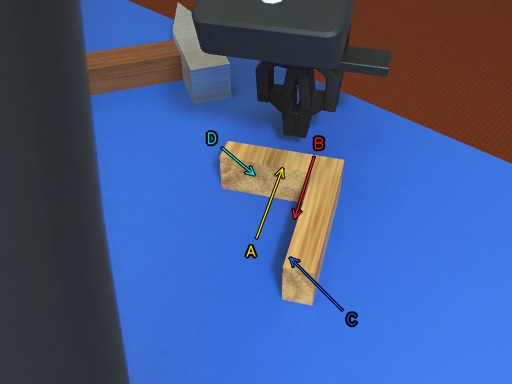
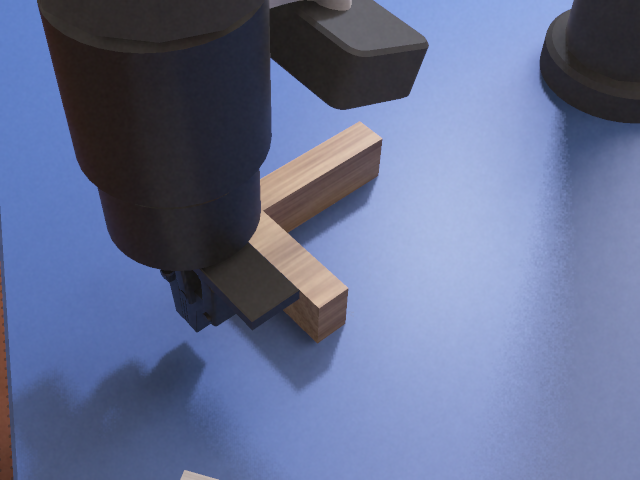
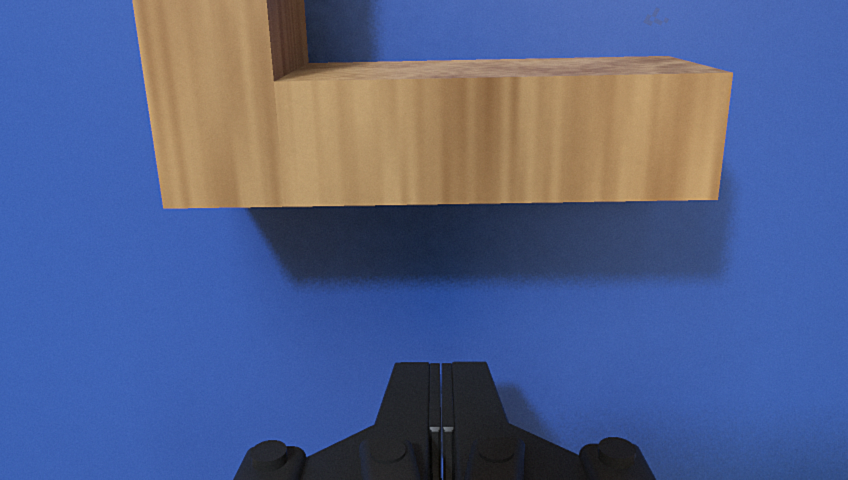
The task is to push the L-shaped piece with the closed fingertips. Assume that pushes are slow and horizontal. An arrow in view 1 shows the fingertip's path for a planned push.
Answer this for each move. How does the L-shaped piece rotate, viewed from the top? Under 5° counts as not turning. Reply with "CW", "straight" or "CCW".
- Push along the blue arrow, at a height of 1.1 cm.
CW
